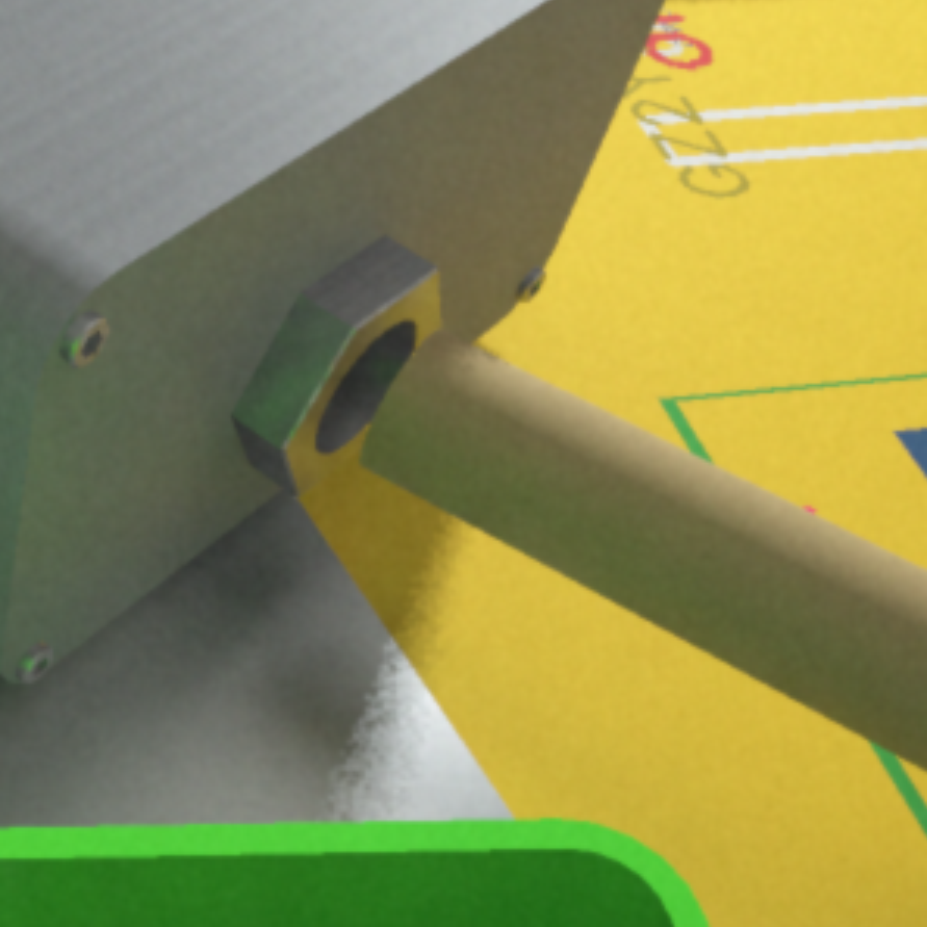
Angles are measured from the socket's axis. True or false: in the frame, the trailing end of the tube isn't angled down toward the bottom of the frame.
True

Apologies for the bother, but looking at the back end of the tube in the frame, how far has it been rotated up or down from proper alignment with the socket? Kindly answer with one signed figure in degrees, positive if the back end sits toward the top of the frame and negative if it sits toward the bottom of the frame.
+6°

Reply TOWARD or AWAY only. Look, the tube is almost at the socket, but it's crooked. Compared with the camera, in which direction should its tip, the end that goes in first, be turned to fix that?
AWAY

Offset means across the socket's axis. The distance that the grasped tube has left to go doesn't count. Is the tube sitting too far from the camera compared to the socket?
No

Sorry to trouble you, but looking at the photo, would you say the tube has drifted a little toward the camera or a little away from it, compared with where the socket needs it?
toward

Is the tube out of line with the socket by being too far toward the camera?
Yes

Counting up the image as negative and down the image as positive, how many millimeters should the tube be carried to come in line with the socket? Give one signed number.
+1 mm

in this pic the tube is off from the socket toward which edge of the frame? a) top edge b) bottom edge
a

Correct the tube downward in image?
Yes
